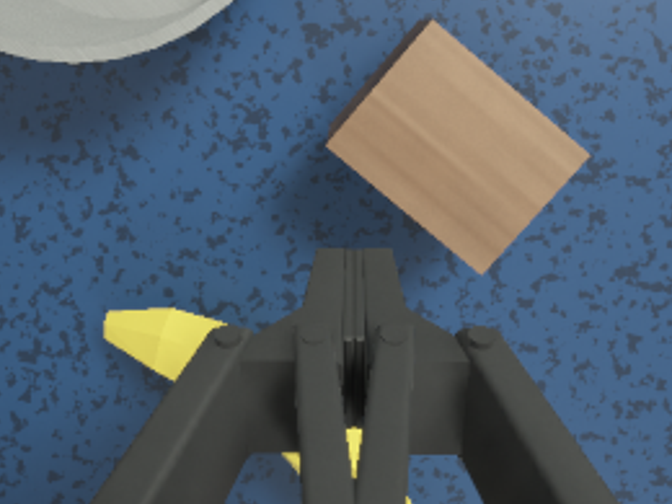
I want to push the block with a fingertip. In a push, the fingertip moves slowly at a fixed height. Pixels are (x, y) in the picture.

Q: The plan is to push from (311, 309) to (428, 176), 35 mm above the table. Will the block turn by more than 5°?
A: No.
